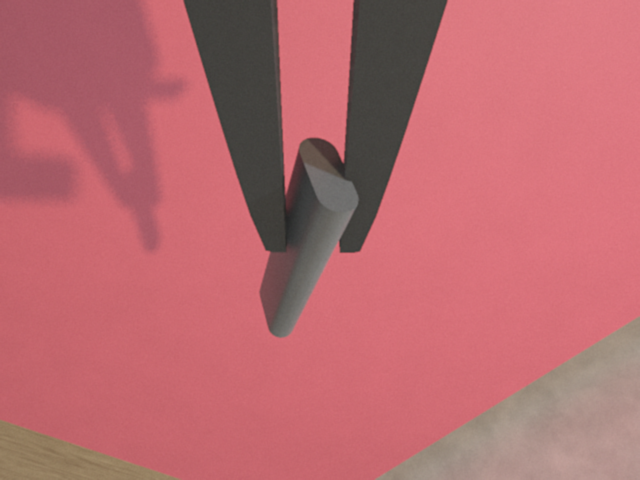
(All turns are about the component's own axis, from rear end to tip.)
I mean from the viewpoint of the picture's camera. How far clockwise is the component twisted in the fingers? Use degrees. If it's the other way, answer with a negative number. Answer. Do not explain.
-18

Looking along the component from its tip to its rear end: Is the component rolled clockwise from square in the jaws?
yes

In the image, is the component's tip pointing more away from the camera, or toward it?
away

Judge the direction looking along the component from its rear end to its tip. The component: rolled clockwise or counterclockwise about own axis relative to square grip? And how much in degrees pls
counterclockwise, 18 degrees
